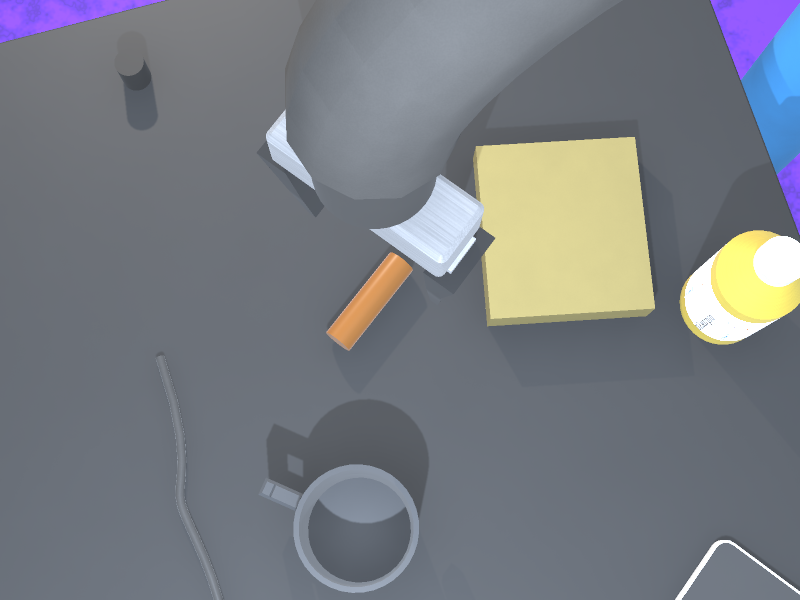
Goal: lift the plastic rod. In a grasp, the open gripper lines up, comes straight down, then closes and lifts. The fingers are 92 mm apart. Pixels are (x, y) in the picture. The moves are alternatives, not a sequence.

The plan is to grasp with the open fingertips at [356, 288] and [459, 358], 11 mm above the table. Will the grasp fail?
No

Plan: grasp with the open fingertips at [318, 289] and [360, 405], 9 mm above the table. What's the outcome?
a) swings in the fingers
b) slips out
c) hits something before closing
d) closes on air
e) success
b

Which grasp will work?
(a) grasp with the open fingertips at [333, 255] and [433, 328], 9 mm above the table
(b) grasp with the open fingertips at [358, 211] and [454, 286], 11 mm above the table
(a)

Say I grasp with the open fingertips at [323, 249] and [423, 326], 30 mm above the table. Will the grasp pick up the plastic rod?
No.

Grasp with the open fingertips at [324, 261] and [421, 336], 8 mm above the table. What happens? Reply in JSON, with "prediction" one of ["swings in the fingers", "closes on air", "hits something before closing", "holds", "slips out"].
{"prediction": "holds"}

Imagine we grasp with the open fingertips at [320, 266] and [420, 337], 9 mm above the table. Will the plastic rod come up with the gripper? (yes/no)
yes

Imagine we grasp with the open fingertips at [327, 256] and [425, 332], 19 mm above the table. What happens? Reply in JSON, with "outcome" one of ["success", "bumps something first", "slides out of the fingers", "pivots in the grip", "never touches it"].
{"outcome": "slides out of the fingers"}

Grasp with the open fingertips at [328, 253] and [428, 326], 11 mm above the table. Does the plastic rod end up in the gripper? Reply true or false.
true

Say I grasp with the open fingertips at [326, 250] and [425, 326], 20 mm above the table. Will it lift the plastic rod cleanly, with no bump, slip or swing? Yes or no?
No

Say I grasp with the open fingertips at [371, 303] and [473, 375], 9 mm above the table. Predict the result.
A finger hits the plastic rod on the way in.

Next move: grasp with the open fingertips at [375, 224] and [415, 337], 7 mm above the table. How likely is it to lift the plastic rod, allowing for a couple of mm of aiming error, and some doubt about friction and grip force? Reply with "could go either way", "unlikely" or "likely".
likely
